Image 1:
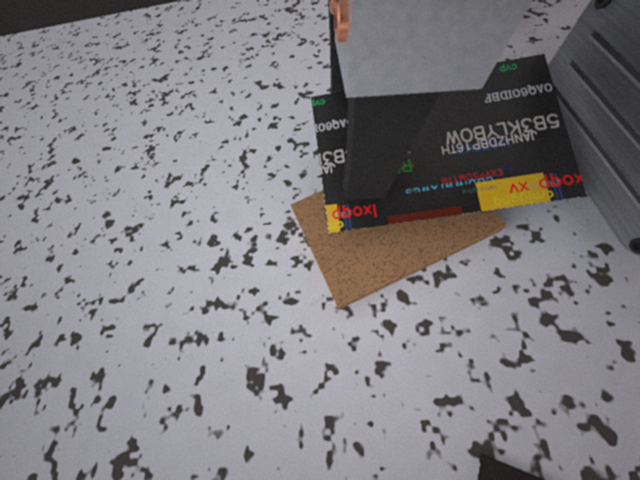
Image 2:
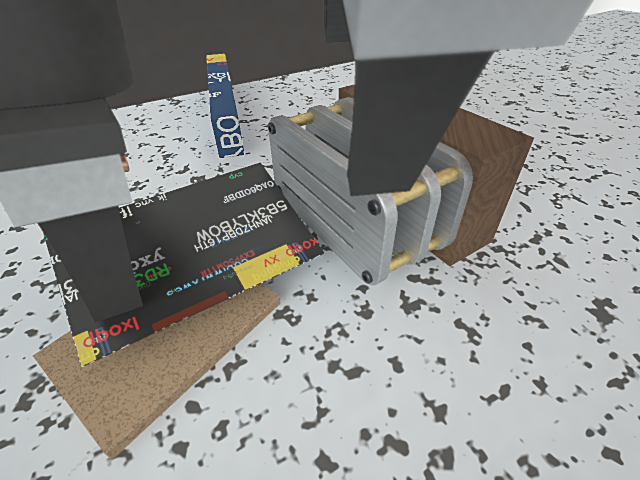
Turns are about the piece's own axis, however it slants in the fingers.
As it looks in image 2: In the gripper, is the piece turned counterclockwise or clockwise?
Clockwise
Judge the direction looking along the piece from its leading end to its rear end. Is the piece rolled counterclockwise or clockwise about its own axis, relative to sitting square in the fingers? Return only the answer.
Counterclockwise
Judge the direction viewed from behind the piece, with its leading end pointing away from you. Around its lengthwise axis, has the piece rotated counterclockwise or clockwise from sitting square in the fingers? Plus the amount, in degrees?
Clockwise, 16.6 degrees
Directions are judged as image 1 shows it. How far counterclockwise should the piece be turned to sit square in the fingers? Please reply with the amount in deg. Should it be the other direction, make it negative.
16.6
